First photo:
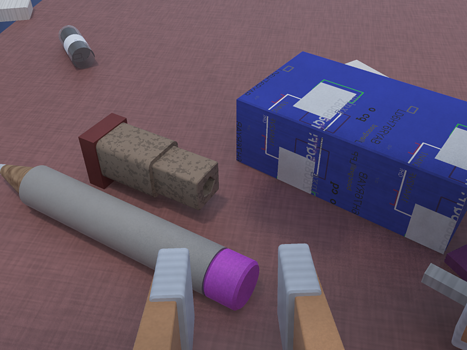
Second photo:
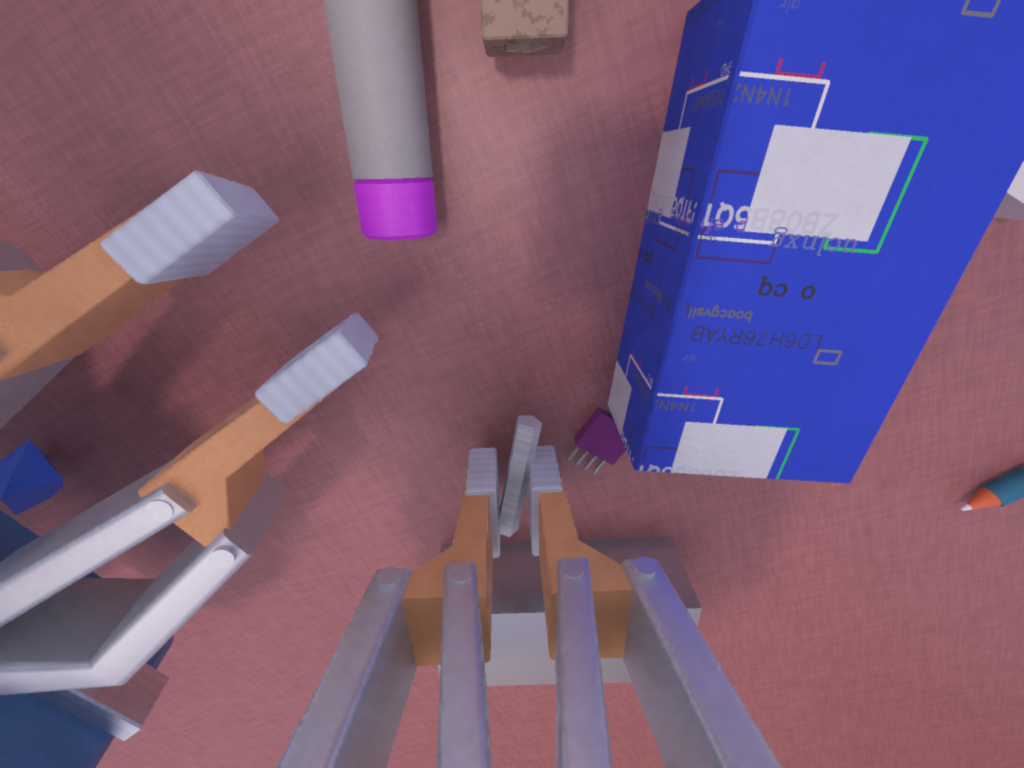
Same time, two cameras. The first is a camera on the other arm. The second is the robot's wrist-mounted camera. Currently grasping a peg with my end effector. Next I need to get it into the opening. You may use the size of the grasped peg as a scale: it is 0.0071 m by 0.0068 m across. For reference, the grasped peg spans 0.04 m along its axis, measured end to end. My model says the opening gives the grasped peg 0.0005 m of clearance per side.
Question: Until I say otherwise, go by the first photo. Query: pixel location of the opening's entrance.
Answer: (208, 186)

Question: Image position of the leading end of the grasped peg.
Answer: (426, 272)

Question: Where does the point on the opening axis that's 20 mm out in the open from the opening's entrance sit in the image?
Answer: (253, 204)

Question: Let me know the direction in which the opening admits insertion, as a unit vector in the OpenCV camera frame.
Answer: [-0.86, -0.32, 0.39]

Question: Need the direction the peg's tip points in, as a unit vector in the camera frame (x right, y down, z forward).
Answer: [-0.75, -0.42, 0.51]

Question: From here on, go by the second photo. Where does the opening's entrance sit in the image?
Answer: (524, 47)

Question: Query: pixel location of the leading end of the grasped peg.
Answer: (529, 421)

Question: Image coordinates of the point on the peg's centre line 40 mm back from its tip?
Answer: (506, 527)

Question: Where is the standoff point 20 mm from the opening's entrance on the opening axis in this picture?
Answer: (525, 164)

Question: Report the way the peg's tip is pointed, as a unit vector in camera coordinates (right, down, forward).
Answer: [0.16, -0.89, -0.43]

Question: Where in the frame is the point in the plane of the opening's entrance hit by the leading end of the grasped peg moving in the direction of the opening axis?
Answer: (523, 47)

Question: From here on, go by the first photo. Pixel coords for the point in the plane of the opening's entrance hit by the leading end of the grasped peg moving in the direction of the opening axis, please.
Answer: (208, 186)

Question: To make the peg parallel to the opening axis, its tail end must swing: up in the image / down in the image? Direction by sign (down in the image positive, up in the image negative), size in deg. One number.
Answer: -8

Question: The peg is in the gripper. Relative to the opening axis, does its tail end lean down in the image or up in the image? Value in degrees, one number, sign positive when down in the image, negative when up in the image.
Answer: 8

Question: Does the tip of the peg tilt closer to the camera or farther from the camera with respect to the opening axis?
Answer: Farther

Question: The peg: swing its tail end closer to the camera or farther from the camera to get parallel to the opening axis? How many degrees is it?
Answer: Farther, 8 degrees

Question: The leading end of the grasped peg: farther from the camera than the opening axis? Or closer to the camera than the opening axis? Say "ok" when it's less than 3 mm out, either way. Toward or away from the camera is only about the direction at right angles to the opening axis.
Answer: ok
